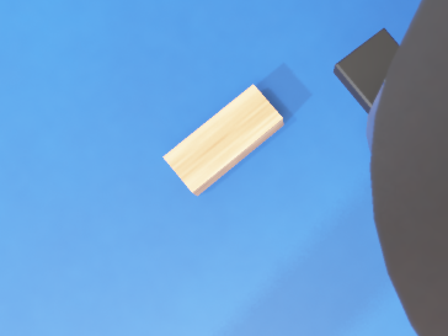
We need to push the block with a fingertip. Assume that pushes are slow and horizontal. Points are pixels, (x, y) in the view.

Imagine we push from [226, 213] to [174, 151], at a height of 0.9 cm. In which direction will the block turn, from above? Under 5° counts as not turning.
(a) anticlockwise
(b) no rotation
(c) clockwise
c
